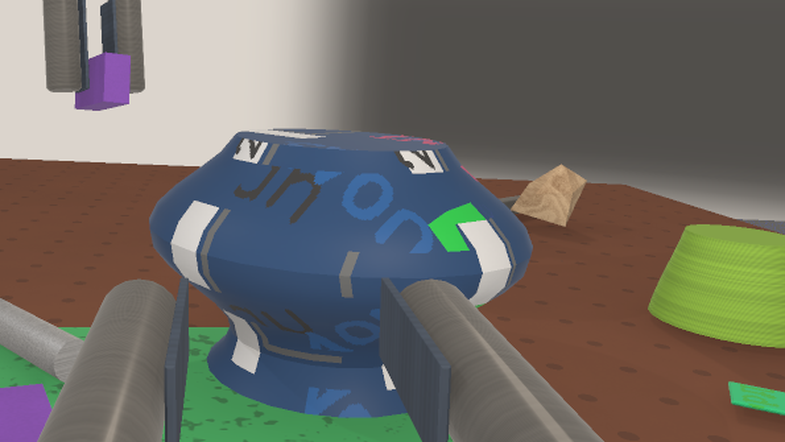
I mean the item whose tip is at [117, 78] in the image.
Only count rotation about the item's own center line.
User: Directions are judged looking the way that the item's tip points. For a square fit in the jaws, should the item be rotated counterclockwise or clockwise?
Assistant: clockwise
